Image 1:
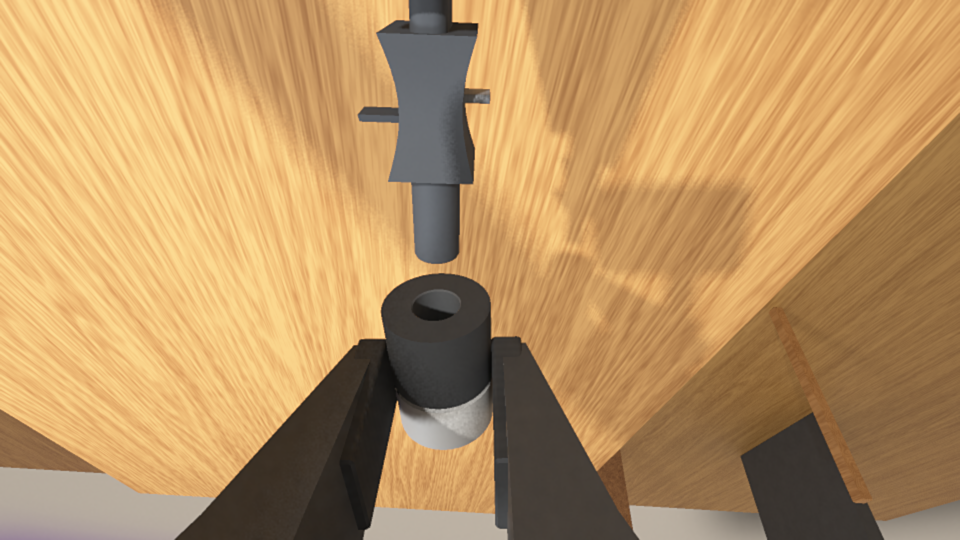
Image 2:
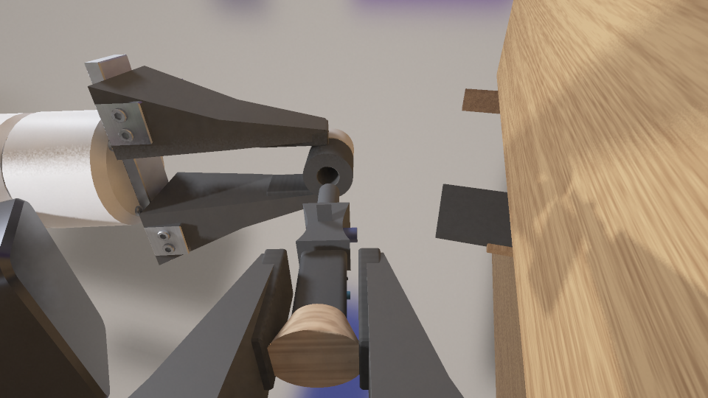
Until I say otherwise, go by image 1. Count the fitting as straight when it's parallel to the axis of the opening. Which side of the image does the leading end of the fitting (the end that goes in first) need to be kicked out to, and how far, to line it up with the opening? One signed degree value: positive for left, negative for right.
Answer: -4°
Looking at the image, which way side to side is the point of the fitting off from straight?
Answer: Left
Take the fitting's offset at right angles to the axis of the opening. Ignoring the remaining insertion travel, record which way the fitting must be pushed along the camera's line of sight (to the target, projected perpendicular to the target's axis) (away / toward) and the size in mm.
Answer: Toward, 1.2 mm
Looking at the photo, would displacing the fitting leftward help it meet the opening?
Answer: Yes
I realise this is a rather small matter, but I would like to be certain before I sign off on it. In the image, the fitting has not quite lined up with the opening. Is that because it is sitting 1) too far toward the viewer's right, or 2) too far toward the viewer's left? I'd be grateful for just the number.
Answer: 1
